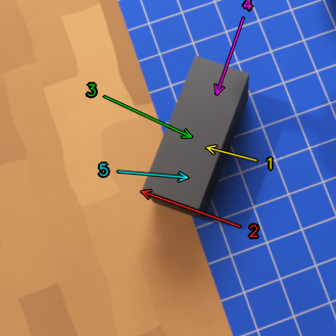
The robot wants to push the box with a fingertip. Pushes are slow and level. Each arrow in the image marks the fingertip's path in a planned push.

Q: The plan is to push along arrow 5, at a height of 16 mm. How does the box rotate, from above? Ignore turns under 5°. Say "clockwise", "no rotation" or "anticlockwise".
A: anticlockwise
